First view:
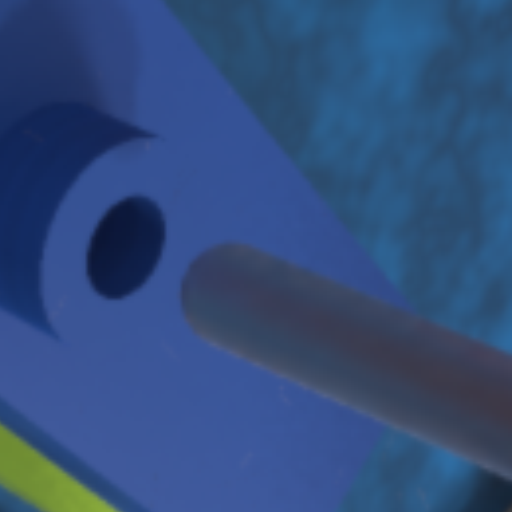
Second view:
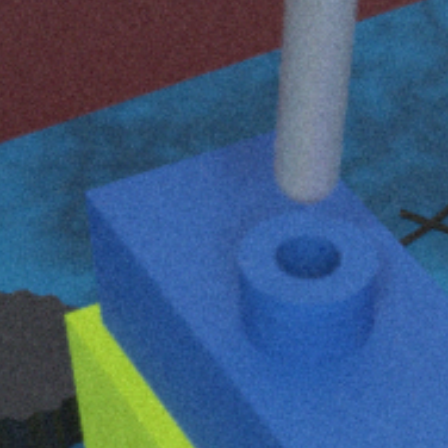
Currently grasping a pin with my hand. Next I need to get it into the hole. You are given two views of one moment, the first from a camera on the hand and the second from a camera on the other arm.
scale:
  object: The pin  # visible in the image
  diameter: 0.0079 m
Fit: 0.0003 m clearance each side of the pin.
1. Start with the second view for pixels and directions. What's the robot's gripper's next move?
Swing the pin's rear end 3° to the left, pivoting on its leading end. Move the pin 0.6 mm to the right and 0.8 mm nearer to the camera. Then guide it straight in.
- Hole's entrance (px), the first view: x=126, y=247
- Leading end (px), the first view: x=195, y=279
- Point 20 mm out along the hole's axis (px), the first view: x=303, y=332
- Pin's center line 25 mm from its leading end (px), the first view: x=452, y=391
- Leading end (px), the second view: x=304, y=196
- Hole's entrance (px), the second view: x=308, y=257
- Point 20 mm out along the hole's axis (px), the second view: x=310, y=123
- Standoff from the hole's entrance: 8.9 mm
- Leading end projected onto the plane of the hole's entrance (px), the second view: x=303, y=253
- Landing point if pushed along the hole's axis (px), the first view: x=119, y=242
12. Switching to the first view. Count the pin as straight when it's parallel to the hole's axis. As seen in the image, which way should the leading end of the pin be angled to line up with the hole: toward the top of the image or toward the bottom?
top
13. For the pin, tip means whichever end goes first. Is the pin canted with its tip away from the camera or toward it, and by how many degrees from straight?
Tip toward the camera, 3°
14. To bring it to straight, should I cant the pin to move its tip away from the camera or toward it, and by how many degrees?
Tip away from the camera, 3°
